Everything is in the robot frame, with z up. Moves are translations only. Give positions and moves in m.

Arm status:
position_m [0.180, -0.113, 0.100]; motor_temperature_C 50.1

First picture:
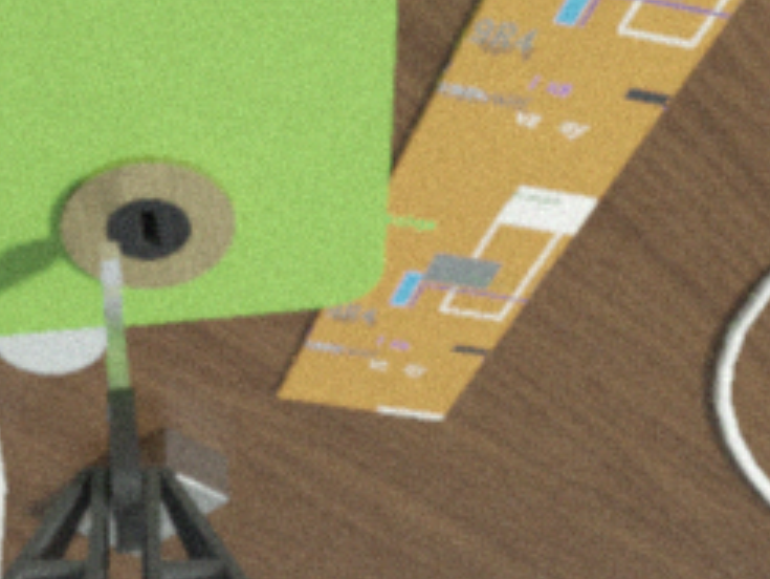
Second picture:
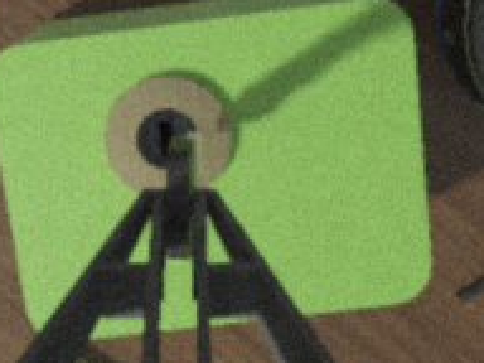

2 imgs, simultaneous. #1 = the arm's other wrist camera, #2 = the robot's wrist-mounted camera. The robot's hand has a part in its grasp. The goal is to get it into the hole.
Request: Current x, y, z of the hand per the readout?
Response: [0.180, -0.113, 0.100]
